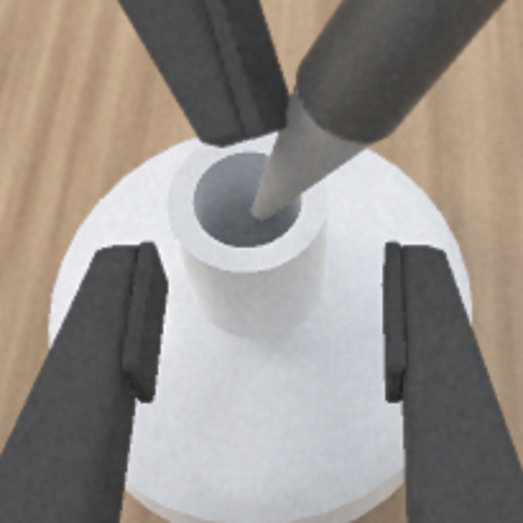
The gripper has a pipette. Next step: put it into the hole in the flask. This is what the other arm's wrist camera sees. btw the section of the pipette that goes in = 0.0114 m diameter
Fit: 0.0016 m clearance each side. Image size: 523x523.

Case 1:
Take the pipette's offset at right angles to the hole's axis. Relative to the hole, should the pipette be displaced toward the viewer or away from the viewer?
Away from the viewer
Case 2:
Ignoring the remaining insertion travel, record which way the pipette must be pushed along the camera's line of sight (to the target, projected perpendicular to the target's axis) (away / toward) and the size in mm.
Away, 6 mm
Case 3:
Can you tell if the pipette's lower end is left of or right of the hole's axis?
right
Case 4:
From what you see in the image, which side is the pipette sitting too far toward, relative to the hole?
The right
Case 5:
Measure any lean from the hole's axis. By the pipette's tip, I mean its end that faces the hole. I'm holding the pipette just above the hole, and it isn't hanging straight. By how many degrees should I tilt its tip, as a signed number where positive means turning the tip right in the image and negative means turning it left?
26°
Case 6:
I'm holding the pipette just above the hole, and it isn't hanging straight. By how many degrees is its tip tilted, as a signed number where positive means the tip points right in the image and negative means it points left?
-26°
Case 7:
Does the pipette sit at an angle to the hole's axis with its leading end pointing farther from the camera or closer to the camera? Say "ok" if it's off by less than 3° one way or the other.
ok
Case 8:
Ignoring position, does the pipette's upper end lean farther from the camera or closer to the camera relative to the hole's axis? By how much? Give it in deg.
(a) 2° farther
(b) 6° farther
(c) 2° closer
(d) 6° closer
a
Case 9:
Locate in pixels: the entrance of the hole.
[248, 198]
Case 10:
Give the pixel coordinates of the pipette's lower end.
[260, 212]
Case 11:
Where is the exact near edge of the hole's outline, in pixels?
[254, 247]
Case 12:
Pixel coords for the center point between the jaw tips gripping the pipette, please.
[415, 88]
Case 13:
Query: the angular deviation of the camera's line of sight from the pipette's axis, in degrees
40
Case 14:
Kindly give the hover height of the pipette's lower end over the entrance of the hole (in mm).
6
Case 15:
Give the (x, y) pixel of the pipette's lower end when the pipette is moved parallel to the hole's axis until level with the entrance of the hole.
[262, 233]
